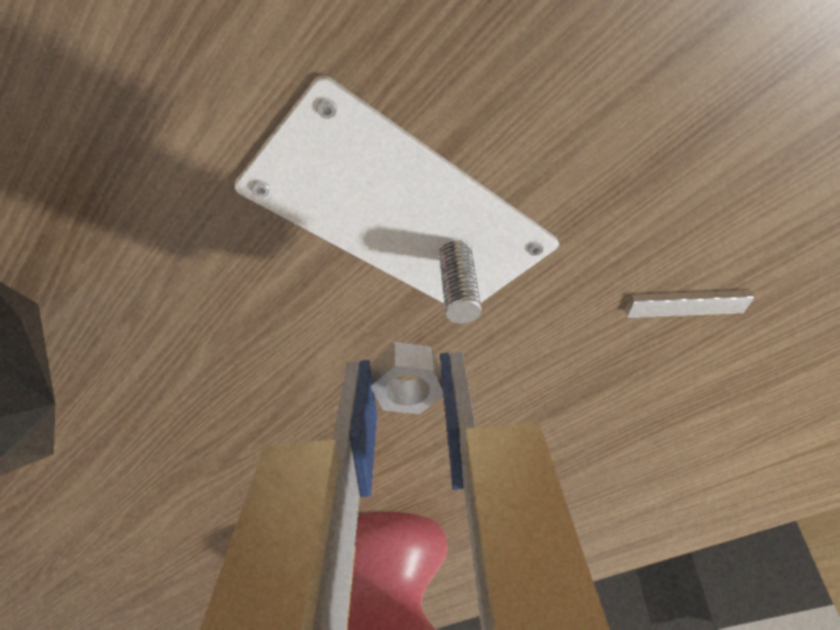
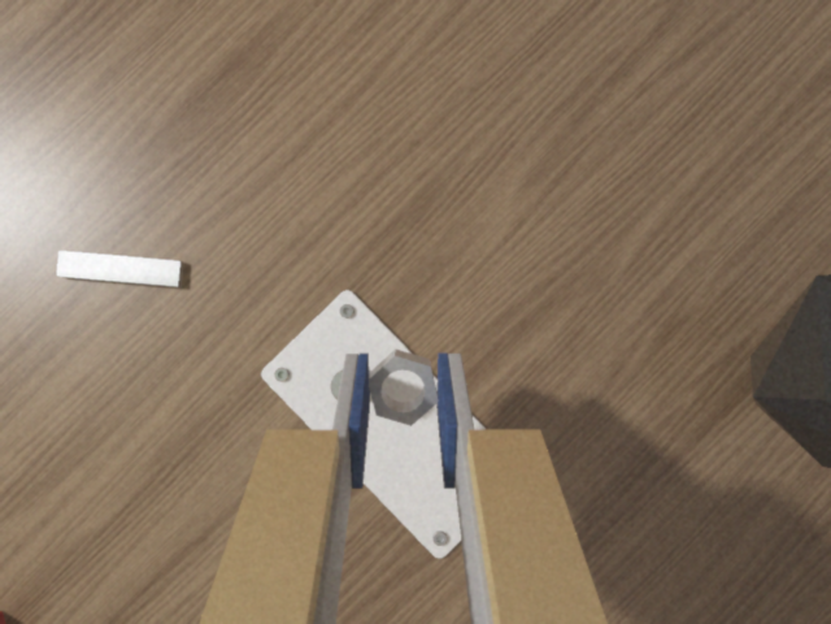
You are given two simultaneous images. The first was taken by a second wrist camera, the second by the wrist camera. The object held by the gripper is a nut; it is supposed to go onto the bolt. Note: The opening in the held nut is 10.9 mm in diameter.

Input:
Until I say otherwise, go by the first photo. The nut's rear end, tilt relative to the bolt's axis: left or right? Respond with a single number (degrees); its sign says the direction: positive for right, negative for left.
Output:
0
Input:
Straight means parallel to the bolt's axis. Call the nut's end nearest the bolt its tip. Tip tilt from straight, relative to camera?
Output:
11° away from the camera.
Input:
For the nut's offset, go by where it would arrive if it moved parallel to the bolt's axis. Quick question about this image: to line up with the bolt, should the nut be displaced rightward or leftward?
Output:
It should be displaced rightward.
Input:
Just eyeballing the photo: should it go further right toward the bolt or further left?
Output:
It should go further right.
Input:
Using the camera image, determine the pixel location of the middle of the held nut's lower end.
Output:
[406, 366]
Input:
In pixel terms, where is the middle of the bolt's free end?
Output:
[463, 312]
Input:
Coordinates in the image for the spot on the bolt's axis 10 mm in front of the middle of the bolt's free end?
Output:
[467, 343]
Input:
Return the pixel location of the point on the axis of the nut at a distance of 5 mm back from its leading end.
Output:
[407, 380]
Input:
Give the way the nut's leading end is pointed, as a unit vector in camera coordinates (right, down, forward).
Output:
[-0.04, -0.65, 0.76]
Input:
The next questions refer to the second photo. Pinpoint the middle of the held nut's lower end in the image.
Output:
[403, 382]
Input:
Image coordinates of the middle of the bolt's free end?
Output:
[347, 386]
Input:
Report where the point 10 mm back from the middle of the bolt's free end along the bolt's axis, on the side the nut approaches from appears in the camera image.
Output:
[343, 389]
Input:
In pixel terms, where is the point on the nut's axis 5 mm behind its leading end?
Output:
[403, 387]
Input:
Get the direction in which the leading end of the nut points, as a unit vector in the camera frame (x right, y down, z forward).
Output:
[0.01, -0.16, 0.99]
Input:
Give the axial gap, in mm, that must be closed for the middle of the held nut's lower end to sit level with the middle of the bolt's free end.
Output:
13.7 mm
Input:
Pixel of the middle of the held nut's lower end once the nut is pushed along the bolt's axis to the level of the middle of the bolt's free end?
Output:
[403, 378]
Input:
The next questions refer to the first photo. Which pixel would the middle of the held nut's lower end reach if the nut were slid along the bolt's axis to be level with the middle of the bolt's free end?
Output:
[404, 323]
